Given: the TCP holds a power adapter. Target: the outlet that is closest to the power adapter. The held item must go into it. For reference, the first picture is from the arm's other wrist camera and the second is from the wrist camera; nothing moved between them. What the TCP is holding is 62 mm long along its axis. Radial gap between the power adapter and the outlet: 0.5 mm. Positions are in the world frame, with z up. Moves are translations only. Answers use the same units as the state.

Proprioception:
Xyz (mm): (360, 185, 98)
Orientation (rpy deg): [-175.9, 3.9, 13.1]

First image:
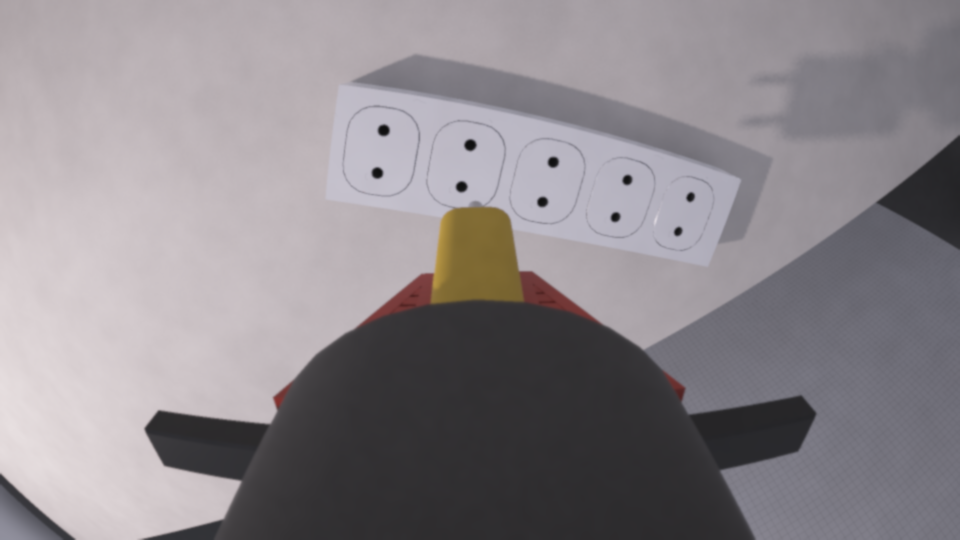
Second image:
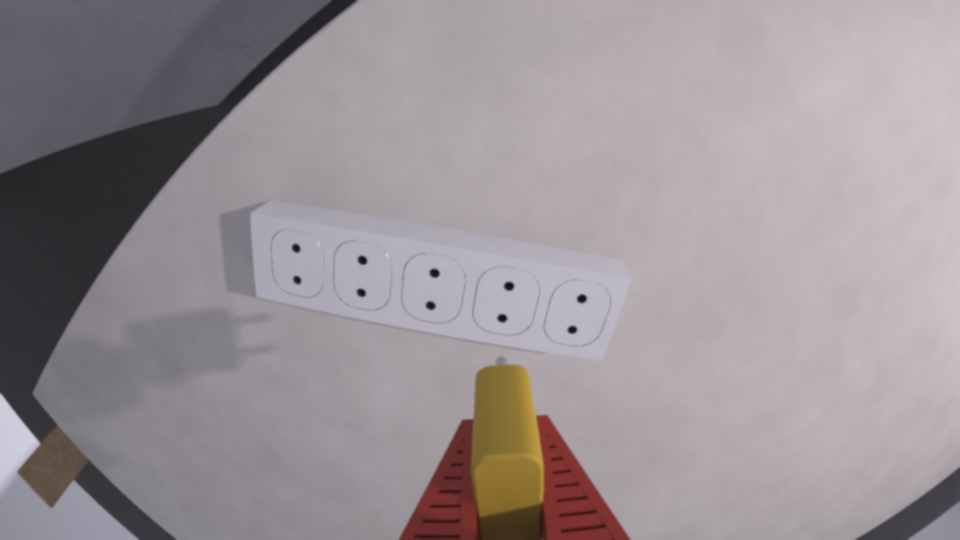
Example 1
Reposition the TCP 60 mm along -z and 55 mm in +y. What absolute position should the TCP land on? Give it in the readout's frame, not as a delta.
(360, 240, 38)
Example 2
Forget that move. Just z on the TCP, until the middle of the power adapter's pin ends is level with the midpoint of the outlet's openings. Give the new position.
(360, 185, 30)
